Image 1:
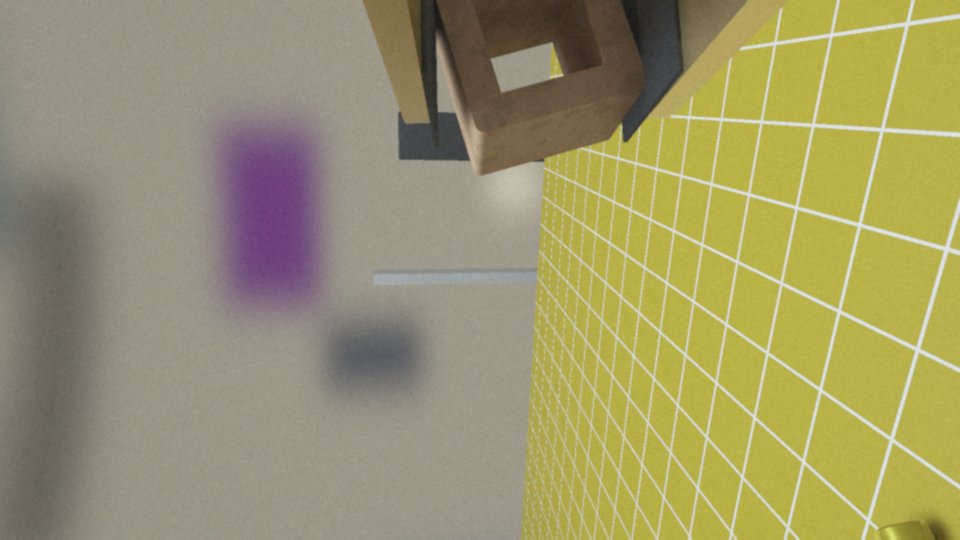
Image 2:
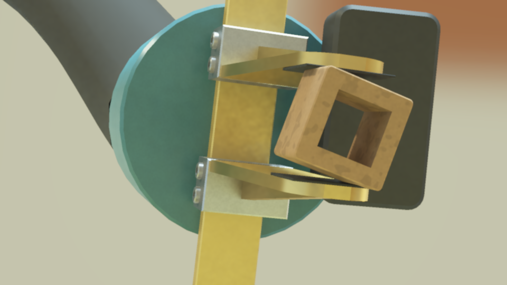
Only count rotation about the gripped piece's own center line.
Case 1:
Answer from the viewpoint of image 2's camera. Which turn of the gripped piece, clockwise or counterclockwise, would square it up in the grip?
Counterclockwise
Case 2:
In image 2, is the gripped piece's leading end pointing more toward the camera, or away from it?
Toward
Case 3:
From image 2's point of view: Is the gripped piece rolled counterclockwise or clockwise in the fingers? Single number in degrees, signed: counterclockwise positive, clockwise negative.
-15
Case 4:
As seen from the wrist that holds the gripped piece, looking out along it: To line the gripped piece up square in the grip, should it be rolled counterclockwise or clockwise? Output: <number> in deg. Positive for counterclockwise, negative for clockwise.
-15
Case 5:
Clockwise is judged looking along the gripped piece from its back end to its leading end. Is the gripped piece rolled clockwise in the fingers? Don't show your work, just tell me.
No
